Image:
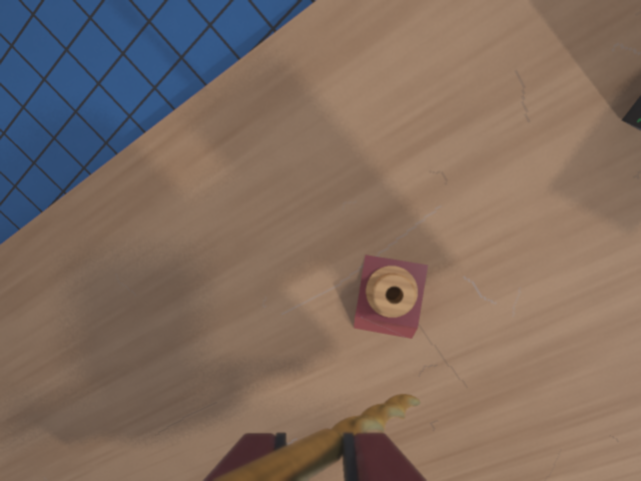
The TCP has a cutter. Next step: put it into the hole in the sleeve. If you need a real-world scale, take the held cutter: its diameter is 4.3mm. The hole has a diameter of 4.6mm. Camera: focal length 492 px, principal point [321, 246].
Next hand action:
Swing the cutter's rear end 20.7° to the right and 4.9° toward the bottom of the picture, pivoting on its leading end. Move the cutter 1.4 mm to the left and 18.5 mm toward the top of the picture. Then guide it straight in.
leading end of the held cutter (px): [409, 401]
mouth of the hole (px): [394, 295]
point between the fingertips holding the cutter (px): [314, 446]
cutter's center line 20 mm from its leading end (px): [372, 421]
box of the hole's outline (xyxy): [385, 286, 403, 304]
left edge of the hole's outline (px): [385, 295]
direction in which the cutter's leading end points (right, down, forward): [0.45, 0.12, 0.89]

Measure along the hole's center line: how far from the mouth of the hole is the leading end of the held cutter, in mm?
Can't tell exactly from nearly end-on: about 23 to 36 mm. A look from the side would help.
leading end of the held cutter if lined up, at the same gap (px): [401, 304]
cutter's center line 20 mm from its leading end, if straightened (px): [419, 437]
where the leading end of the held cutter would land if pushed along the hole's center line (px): [400, 368]
